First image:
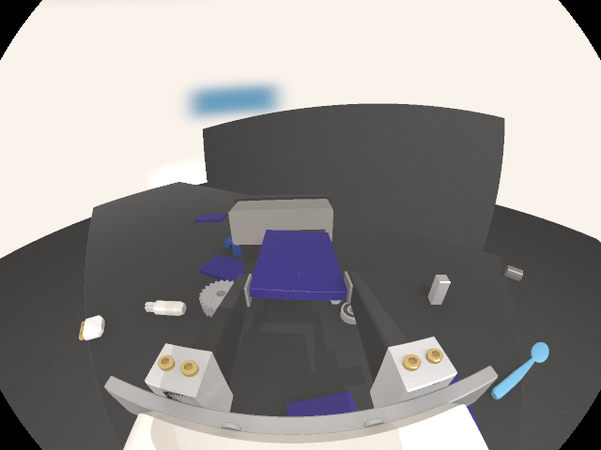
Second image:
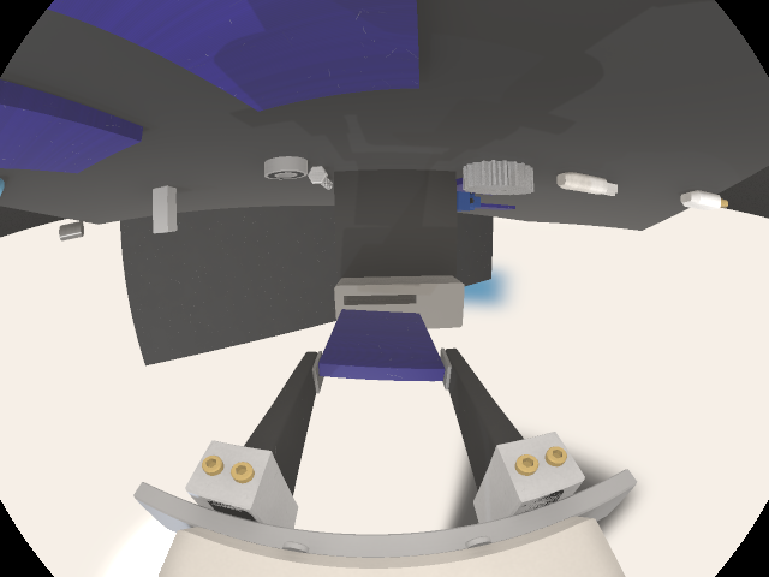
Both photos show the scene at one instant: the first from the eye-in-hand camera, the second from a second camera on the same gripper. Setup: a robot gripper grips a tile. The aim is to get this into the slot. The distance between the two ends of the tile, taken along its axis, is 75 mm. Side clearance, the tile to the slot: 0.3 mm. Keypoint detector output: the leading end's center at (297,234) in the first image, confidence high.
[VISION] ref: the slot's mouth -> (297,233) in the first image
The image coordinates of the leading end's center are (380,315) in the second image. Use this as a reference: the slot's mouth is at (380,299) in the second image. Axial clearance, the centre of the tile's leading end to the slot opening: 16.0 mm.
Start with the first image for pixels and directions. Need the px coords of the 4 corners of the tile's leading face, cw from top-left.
(266,229), (328,232), (327,239), (266,236)

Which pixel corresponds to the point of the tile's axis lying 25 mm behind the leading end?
(297,249)

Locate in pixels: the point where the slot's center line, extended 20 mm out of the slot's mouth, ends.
(297,243)

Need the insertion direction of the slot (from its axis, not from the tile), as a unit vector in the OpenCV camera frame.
[-0.02, -0.38, 0.92]

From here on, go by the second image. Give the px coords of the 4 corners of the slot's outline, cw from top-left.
(343,296), (416,294), (416,303), (343,305)

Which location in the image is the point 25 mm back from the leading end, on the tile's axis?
(380,329)

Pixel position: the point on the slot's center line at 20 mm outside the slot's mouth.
(380,307)

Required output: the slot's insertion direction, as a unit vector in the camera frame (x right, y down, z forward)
[-0.02, -0.22, 0.98]

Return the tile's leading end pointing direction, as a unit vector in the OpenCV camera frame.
[-0.02, -0.22, 0.98]

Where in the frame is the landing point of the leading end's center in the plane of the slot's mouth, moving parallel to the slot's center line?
(380,308)

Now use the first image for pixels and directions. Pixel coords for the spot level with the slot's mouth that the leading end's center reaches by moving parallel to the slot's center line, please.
(296,226)

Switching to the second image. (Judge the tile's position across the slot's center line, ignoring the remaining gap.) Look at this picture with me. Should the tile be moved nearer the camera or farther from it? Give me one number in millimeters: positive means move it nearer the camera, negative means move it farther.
+6 mm

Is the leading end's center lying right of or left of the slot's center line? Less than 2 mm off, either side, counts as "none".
none

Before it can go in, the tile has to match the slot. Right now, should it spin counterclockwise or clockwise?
counterclockwise

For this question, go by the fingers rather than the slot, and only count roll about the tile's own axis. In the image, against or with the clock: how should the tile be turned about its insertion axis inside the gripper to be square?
against the clock

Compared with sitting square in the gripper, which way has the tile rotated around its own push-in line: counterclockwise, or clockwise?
It has rotated clockwise, by 4 degrees.
